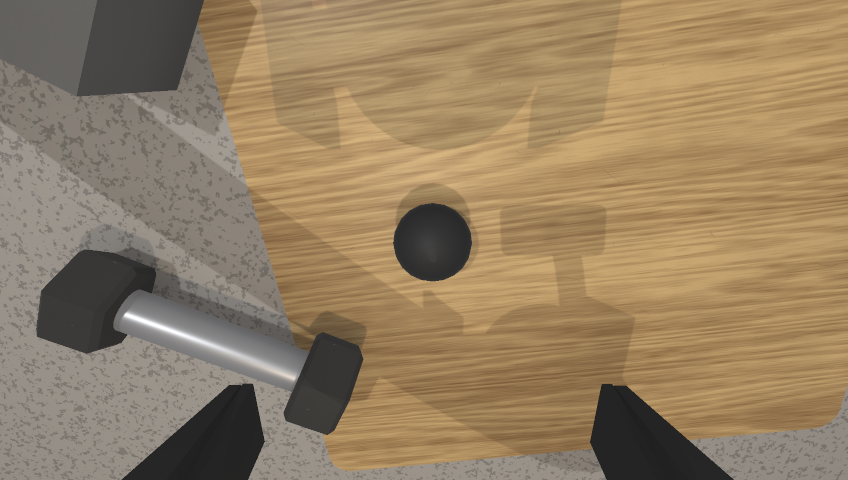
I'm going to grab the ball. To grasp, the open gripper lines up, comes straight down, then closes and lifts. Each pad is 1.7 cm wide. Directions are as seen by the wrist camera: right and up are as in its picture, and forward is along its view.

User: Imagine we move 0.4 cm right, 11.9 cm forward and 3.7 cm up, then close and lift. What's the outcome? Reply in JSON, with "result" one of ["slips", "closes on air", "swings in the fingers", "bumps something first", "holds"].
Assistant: {"result": "holds"}
